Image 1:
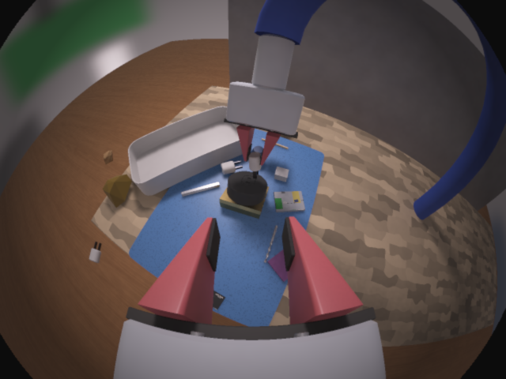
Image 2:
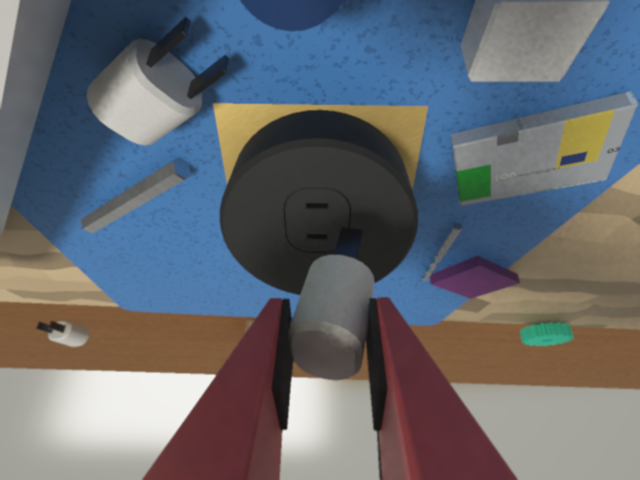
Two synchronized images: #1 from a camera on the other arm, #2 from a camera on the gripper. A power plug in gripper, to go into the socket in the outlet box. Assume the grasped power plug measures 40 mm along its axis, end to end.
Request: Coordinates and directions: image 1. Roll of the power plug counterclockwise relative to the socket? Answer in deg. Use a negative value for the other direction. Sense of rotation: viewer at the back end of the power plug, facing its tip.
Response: 2
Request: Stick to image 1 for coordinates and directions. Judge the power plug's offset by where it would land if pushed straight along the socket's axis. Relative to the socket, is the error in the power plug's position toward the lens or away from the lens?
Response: Toward the lens
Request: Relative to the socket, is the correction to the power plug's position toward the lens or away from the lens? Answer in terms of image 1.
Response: Away from the lens
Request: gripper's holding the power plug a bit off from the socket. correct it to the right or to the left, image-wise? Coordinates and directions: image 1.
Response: to the left
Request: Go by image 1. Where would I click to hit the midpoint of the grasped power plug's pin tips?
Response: (255,176)
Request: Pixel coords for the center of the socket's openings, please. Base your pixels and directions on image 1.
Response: (248,180)
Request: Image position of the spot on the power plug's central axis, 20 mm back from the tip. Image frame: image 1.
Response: (255,165)
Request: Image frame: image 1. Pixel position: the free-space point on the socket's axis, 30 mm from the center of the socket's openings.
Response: (251,164)
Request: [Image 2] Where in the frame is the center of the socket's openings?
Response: (317,222)
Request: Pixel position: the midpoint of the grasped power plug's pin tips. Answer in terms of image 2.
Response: (351,245)
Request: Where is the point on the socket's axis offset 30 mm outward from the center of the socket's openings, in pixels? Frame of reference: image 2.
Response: (314,289)
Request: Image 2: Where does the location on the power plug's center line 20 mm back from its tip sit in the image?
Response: (339,293)
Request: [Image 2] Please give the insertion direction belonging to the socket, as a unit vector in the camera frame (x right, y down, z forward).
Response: [0.02, -0.64, 0.77]
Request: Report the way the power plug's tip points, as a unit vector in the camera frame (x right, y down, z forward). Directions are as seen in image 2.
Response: [0.23, -0.65, 0.72]
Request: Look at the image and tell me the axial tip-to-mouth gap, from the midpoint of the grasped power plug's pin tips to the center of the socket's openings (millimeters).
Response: 11.2
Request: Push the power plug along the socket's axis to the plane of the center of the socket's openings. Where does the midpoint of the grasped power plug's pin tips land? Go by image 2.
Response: (350,223)
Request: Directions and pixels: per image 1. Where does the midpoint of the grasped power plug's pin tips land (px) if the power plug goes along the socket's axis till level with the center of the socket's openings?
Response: (254,181)
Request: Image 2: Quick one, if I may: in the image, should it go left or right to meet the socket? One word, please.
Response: left
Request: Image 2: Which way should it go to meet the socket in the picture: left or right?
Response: Left
